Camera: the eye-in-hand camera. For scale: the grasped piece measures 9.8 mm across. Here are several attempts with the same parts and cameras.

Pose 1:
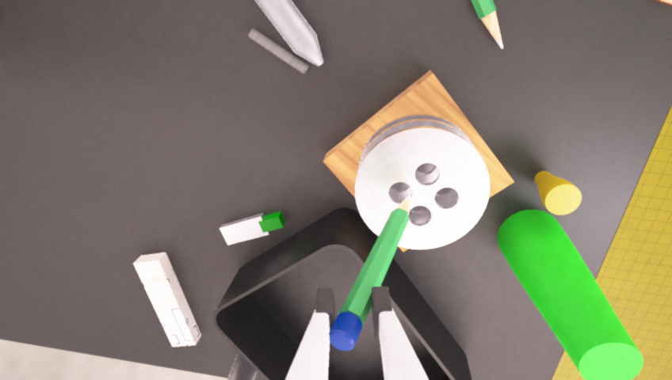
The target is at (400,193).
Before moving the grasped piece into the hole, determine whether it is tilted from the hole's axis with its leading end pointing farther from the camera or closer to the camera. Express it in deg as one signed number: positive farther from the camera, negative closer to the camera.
-4

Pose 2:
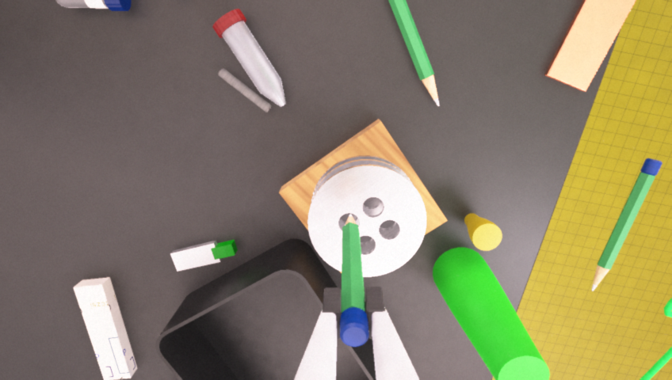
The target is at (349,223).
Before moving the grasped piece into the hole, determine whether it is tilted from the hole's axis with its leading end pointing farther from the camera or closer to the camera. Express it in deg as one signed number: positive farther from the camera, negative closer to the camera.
-3
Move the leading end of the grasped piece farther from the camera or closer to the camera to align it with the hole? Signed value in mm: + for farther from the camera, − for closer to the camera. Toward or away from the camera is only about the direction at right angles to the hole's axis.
10.6

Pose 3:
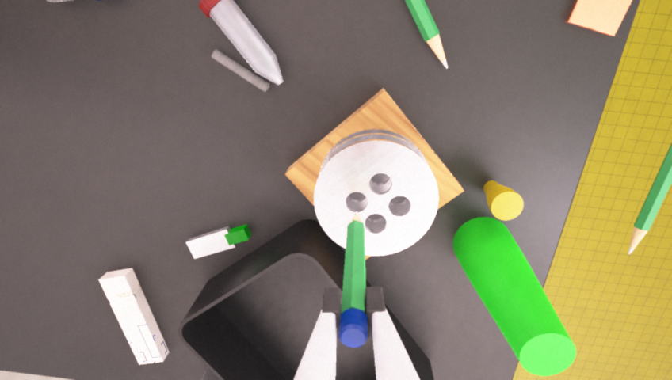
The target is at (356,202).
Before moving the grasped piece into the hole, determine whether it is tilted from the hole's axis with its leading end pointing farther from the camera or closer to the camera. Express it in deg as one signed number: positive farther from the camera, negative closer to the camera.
0
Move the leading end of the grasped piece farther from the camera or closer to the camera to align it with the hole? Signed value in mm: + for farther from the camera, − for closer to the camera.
-2.5

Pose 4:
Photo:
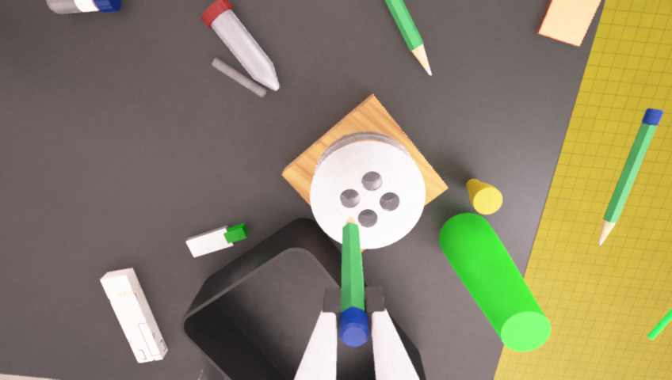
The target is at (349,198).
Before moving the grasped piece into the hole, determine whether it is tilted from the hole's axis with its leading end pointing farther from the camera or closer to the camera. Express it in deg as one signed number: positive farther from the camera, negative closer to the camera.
0
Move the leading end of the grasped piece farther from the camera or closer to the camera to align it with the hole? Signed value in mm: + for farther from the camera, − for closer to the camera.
0.0

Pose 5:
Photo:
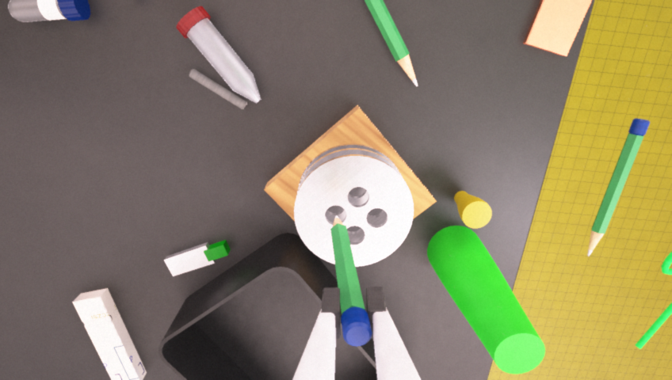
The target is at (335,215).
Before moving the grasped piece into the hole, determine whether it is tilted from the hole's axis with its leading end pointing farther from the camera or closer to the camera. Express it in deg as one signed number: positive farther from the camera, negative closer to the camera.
0
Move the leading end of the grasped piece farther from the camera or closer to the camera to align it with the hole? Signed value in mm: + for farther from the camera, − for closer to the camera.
5.1

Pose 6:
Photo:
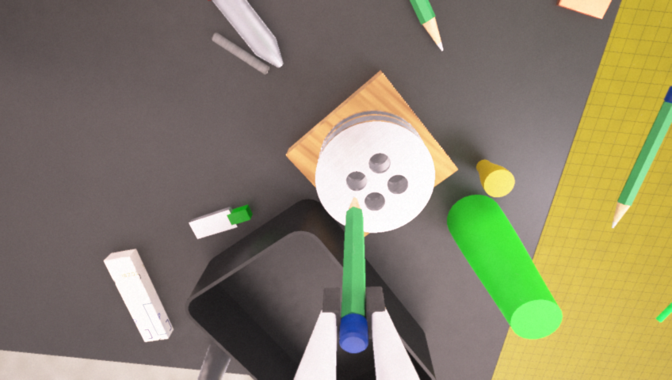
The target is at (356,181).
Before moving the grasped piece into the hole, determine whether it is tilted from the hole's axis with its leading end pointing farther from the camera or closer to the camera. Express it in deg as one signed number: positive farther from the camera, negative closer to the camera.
-5
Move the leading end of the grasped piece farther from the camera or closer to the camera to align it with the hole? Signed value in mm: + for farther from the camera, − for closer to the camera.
1.3

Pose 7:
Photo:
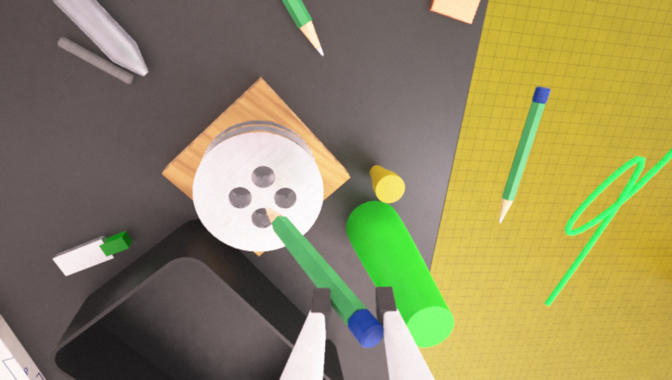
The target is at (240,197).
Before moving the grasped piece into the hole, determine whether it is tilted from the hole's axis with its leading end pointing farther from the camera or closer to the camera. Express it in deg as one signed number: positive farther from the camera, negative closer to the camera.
-3
